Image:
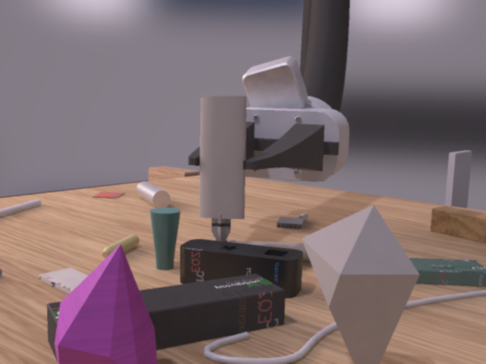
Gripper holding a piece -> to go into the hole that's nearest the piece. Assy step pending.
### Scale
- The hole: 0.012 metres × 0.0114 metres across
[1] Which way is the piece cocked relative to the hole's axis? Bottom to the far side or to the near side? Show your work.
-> If it were straight, the piece would be seen about 76° from end-on
It's seen about 83° from end-on
Its back end leans 83 - 76 = 7° to the far side, so its bottom points to the near side
=> near side
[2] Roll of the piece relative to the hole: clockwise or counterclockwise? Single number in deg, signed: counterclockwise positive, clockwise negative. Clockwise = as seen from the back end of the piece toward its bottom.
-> -2
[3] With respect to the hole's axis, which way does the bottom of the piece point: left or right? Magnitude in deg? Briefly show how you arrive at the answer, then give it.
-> Bottom at (221, 241)
50 mm back along its center line: (222, 157)
If it were straight, that would be at (222, 158)
The difference has a component of 0.4 px left
At about 1.69 px/mm, that's 0.4 / 1.69 = 0.2 mm
Its back end leans asin(0.2 / 50) = 0° that way
=> 0 degrees
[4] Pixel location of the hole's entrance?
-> (229, 247)
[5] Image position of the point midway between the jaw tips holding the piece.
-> (219, 163)
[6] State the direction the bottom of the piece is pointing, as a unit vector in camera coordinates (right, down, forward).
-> [-0.02, 1.00, 0.01]
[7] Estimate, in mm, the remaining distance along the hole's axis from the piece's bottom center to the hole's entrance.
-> 2.4 mm
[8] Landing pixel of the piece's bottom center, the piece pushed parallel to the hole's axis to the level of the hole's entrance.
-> (221, 245)
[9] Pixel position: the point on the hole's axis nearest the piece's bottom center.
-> (229, 243)
